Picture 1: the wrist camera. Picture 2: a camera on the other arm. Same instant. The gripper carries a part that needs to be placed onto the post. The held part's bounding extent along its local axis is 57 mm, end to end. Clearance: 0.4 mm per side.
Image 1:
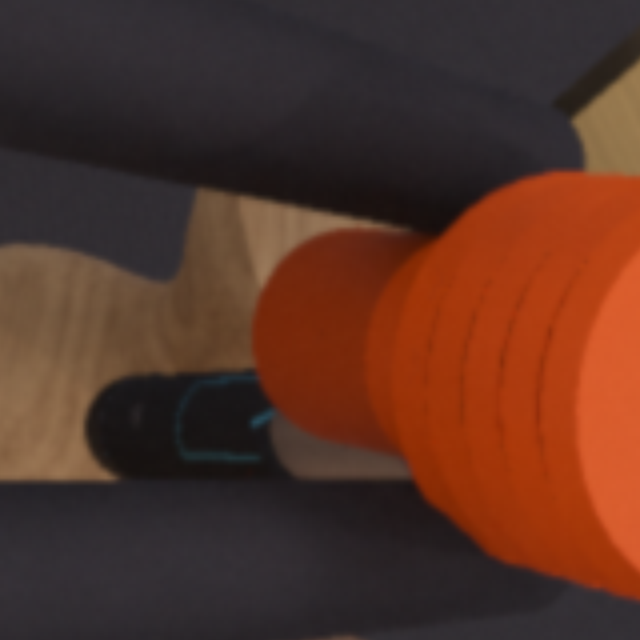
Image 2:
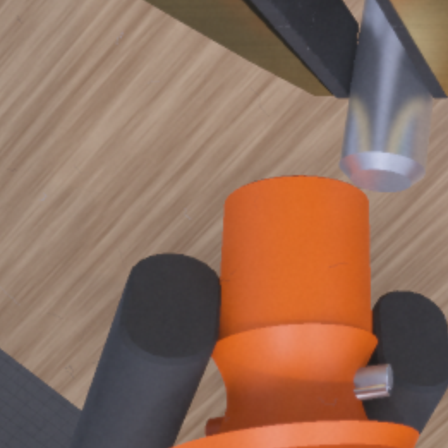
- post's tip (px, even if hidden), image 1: [460, 430]
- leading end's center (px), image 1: [355, 335]
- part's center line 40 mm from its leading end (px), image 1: [609, 379]
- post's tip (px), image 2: [381, 181]
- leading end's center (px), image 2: [298, 203]
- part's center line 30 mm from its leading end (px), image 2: [294, 408]
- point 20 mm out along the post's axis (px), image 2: [363, 317]
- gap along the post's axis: 1.6 mm
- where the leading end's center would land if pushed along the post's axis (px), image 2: [300, 193]
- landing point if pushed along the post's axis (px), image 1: [348, 336]

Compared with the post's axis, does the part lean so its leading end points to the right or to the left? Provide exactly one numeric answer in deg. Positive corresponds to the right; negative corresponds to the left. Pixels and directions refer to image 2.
-8

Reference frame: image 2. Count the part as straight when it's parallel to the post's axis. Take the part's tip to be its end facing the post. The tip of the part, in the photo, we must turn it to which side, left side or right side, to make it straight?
right

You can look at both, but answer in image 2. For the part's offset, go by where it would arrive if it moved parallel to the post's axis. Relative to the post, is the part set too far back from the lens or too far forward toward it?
Too far back from the lens, 8.8 mm.

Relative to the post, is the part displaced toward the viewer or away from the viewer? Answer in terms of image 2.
Away from the viewer

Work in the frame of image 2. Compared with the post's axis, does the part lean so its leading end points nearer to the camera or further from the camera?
further

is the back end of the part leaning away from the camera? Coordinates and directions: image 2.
no

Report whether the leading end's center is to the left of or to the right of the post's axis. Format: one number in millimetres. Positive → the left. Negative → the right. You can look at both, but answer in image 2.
11.0

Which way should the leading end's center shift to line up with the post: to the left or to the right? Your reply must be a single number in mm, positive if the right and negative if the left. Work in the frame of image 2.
11.0
